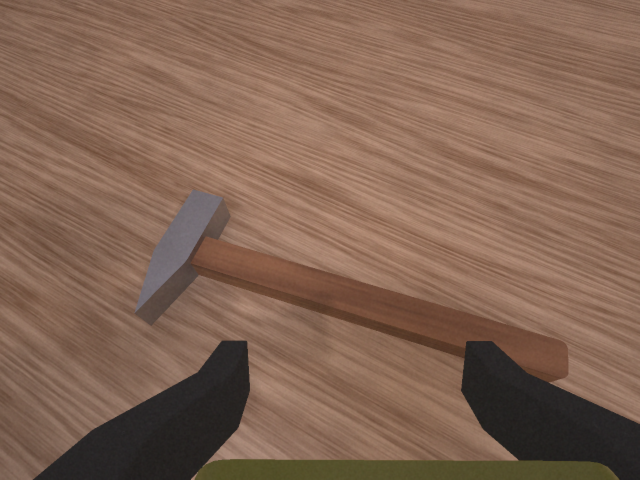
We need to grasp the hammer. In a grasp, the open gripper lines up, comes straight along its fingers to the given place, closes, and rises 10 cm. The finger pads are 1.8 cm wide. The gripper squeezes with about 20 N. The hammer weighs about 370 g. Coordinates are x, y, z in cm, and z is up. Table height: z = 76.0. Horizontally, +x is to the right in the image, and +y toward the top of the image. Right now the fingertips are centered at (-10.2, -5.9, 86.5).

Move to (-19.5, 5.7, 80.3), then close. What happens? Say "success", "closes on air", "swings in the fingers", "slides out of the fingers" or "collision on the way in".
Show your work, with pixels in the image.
Open fingertips: (137, 196) and (245, 196)
Their height above the table: 4.3 cm
Way in: clear.
Between the pads: nothing. They close 1.9 cm short of it.
Answer: closes on air

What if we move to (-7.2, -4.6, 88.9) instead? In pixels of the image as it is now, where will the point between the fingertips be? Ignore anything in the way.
(468, 298)

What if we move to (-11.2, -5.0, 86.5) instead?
(325, 337)
